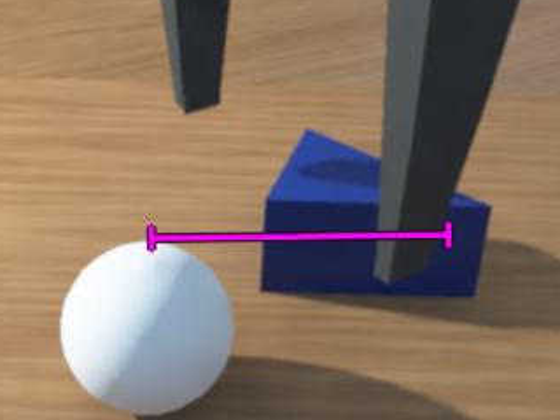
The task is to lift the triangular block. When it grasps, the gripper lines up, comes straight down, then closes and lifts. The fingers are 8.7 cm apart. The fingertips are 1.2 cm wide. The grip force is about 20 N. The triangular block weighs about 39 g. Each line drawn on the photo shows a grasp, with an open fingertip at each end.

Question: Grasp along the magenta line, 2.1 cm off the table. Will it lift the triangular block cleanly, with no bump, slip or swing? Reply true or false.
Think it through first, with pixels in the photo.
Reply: Open fingertips: (151, 238) and (448, 234)
Way in: a finger hits the triangular block at (457, 206).
Answer: false
